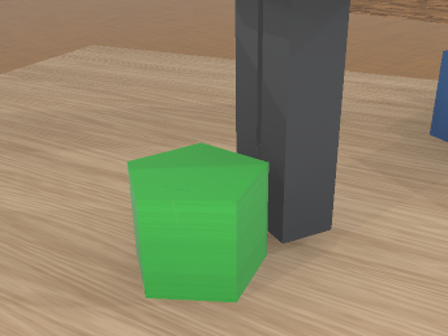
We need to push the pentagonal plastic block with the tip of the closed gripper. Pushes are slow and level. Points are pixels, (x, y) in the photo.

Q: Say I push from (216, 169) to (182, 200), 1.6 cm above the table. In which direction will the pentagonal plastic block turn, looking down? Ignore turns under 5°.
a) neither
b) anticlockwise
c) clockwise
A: b
